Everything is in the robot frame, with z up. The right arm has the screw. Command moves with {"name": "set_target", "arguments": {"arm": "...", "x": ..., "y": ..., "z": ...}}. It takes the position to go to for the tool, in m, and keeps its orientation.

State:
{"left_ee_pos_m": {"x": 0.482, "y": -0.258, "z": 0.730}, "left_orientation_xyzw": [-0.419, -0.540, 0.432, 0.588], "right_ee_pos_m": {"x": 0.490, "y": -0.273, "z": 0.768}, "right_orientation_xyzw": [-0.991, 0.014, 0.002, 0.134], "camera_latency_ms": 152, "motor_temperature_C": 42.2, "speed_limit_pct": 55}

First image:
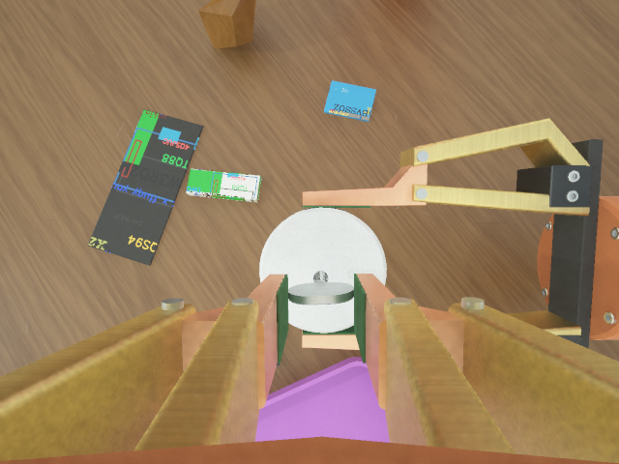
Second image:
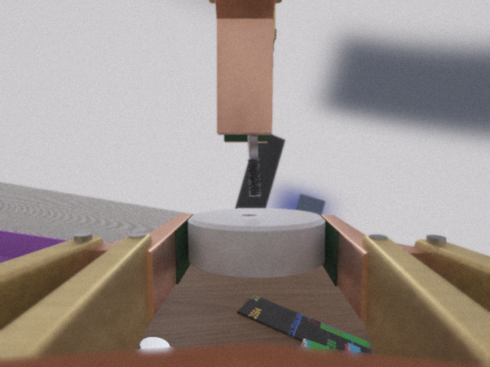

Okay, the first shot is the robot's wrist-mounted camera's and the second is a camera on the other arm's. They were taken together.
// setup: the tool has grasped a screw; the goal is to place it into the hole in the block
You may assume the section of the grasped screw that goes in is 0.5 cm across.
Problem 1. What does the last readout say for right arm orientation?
[-0.991, 0.014, 0.002, 0.134]
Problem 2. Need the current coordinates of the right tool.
{"x": 0.490, "y": -0.273, "z": 0.768}
